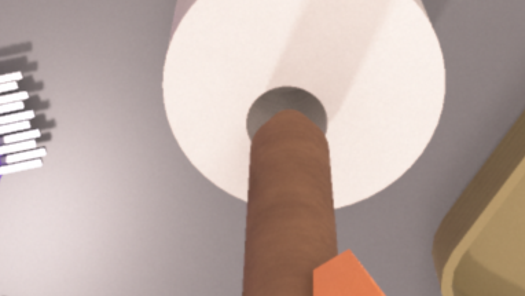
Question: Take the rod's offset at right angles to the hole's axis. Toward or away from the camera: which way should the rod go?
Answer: Toward the camera
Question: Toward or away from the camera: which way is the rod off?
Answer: Away from the camera
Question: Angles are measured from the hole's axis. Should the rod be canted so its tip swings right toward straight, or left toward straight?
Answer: Left
